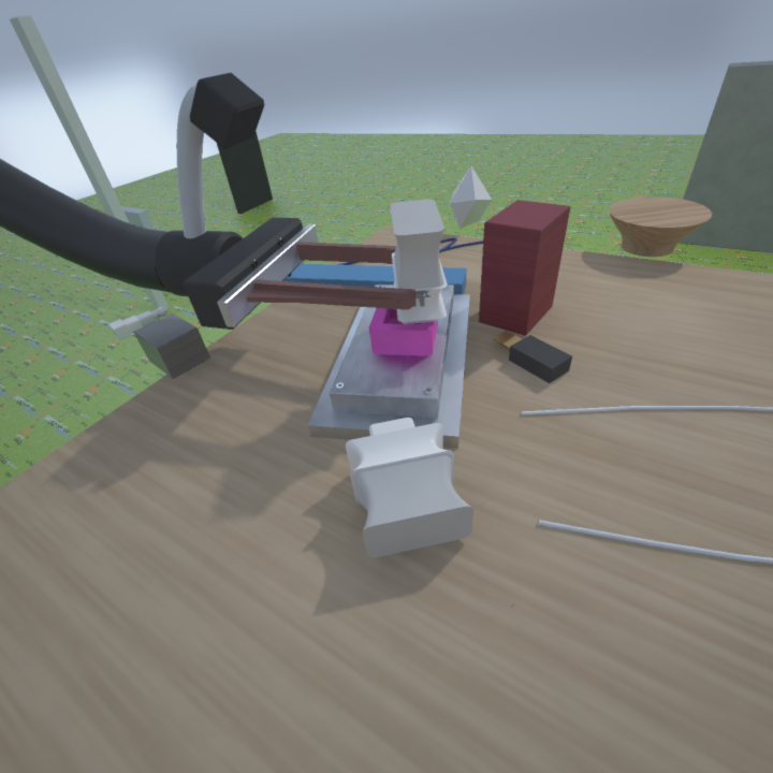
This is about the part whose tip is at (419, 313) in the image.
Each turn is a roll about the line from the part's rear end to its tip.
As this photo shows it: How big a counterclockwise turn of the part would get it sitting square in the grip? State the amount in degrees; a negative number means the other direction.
-20

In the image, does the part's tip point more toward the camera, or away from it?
Away
